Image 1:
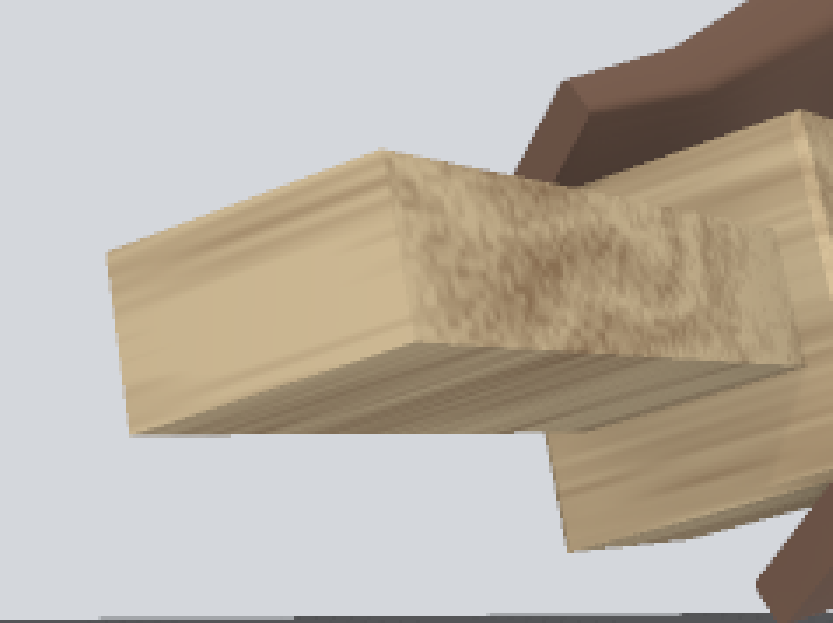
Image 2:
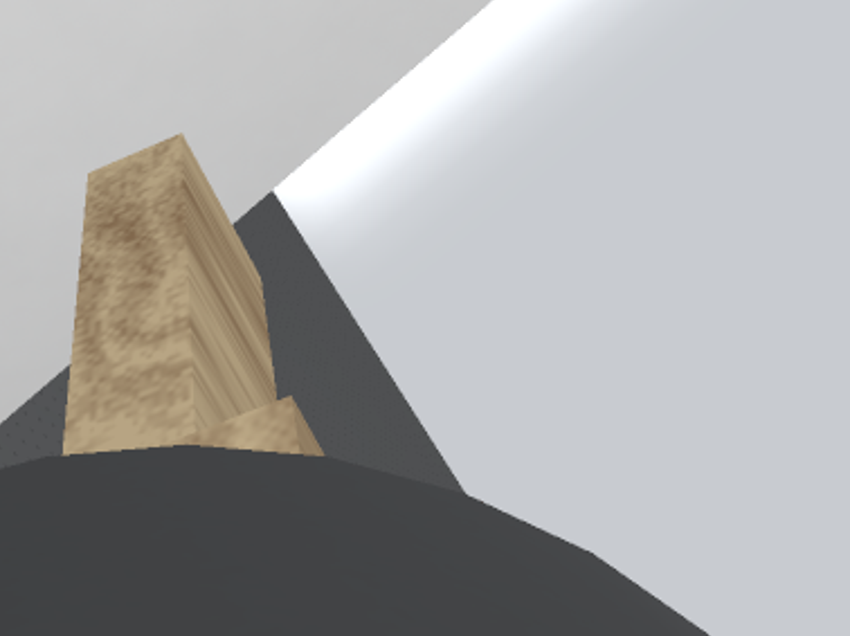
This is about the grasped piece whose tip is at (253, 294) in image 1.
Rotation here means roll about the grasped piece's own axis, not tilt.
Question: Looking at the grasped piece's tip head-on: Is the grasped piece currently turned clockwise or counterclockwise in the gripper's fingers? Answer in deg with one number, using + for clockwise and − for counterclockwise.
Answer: 25
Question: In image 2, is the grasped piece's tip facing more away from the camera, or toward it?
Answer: Away
